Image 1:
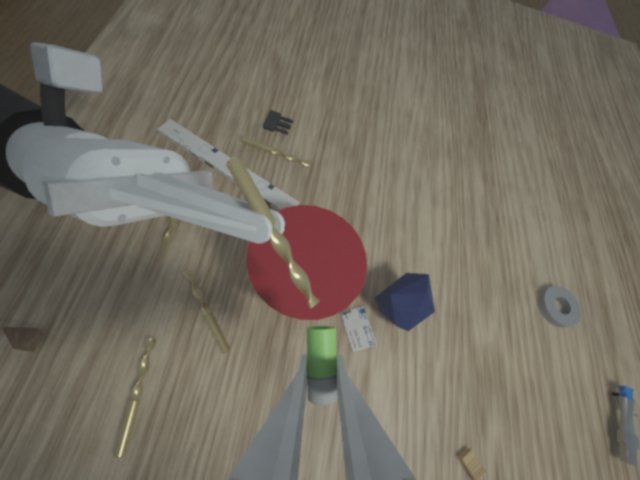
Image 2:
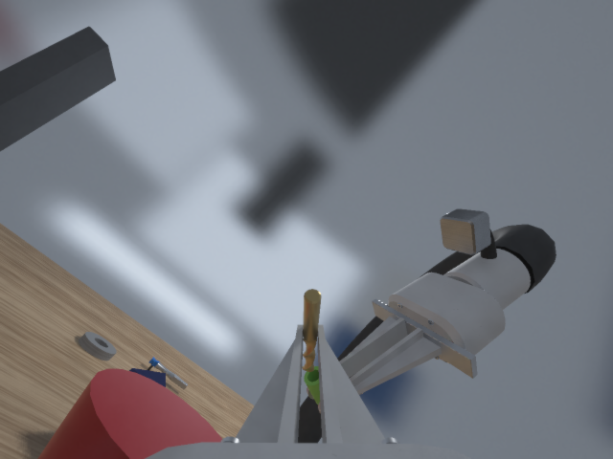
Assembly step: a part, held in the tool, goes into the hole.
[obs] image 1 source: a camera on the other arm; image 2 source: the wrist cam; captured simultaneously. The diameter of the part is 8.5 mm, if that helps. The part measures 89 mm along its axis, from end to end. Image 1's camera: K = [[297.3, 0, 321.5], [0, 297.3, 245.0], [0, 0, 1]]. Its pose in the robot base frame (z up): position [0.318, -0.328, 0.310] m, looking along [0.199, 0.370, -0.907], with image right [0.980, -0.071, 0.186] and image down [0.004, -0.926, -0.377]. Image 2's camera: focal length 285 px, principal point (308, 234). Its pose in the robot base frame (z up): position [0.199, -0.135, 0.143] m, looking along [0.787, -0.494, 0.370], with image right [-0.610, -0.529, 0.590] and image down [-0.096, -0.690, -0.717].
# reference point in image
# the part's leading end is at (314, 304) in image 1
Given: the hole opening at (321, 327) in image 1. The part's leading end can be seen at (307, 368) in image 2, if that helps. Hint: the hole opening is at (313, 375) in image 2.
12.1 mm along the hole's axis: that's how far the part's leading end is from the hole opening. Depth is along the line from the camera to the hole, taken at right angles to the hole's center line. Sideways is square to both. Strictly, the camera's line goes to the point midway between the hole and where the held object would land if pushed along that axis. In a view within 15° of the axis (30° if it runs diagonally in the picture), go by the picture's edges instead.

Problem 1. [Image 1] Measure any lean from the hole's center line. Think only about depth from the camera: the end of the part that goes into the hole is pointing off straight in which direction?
Away from the camera
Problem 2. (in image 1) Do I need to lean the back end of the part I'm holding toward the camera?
No.
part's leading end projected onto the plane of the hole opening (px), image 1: (314, 327)
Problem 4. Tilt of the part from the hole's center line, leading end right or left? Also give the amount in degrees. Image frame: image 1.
right, 28 degrees
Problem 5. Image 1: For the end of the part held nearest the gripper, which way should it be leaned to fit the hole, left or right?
right
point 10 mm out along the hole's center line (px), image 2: (308, 366)
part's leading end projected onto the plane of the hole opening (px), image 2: (314, 380)
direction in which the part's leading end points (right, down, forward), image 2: [-0.03, 0.72, 0.69]
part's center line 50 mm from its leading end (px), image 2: (310, 334)
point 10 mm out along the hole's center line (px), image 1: (320, 308)
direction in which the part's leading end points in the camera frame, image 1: [0.49, 0.87, 0.04]
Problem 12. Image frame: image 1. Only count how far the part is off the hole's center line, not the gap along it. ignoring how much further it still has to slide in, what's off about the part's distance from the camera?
it's too far
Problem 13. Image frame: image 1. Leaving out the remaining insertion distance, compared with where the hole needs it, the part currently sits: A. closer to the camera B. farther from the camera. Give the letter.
B
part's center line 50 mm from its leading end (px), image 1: (269, 224)
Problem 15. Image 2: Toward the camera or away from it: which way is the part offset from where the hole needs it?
Toward
